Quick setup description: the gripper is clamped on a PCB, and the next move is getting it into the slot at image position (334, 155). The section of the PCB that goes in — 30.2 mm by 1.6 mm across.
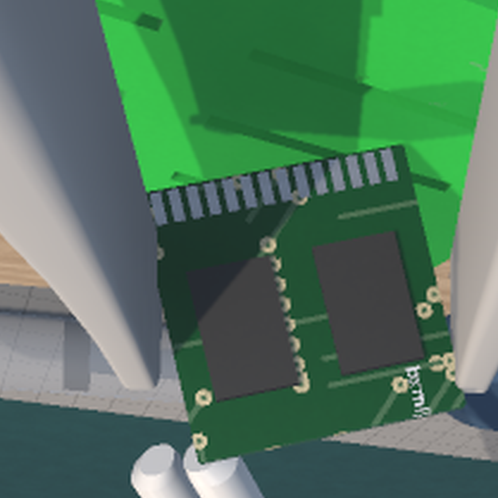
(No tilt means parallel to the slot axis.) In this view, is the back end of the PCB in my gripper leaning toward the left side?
No

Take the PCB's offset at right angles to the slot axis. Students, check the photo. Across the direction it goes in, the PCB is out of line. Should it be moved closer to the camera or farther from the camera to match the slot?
Farther

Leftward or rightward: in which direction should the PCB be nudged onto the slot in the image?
Rightward

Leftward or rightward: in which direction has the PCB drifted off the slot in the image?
Leftward

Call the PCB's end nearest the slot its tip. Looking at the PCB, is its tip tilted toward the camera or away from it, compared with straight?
toward

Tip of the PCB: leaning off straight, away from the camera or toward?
Toward

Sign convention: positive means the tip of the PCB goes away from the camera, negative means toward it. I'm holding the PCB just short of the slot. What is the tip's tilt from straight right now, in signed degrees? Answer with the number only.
-6

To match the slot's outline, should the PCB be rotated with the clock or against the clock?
with
